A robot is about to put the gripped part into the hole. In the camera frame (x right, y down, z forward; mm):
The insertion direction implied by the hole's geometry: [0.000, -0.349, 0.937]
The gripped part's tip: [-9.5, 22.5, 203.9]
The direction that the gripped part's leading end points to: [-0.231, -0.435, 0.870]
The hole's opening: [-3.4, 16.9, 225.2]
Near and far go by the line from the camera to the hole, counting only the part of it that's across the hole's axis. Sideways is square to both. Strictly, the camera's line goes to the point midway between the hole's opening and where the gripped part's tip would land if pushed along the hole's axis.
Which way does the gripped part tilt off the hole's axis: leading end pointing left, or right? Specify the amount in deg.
left, 14°
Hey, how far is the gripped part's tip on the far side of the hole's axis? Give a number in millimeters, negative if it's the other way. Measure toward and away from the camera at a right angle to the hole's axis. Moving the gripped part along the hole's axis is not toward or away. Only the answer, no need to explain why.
-1.7
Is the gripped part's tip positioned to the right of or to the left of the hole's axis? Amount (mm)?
left, 6.2 mm
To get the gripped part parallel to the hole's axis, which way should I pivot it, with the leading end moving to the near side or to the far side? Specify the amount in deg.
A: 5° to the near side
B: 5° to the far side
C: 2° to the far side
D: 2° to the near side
B
